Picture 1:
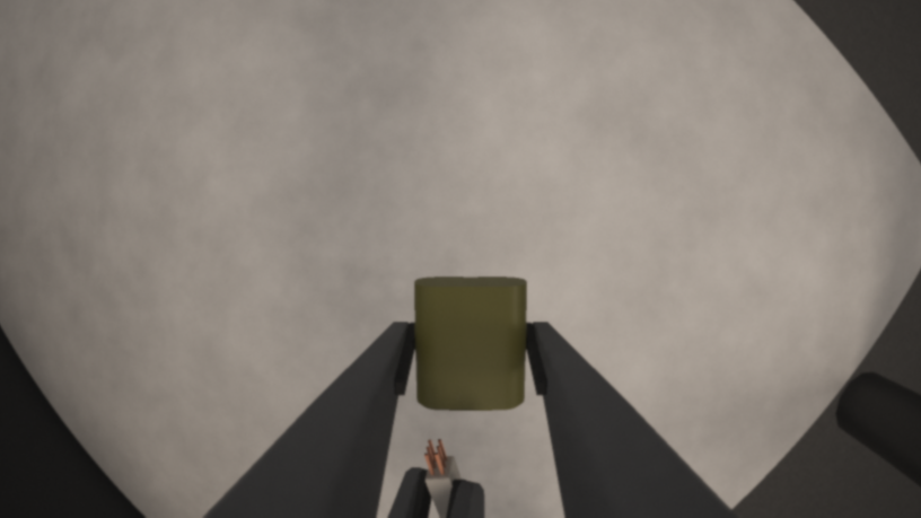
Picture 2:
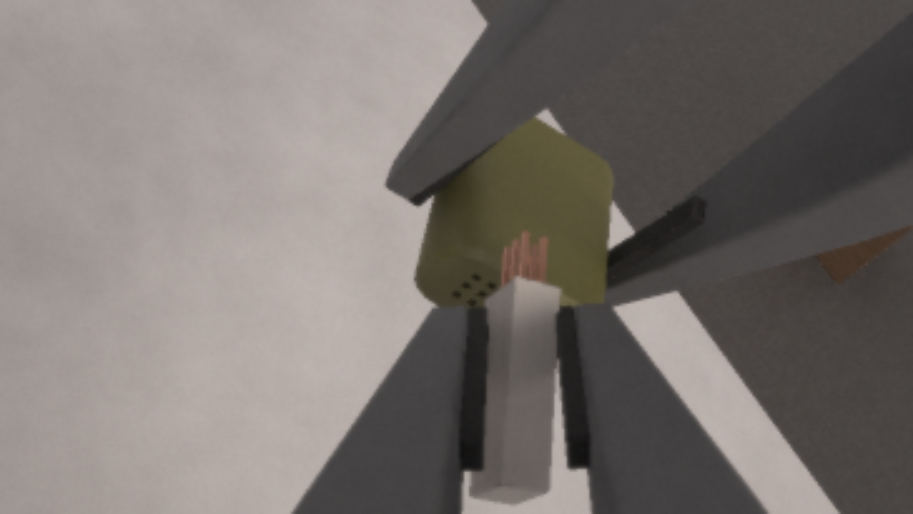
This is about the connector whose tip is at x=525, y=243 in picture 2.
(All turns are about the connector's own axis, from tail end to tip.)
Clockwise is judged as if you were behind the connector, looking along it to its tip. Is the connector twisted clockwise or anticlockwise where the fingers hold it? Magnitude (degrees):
27.6° clockwise
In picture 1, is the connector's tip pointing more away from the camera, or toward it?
Toward
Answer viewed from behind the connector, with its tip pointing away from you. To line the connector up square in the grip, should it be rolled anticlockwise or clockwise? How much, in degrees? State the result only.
27.6° anticlockwise
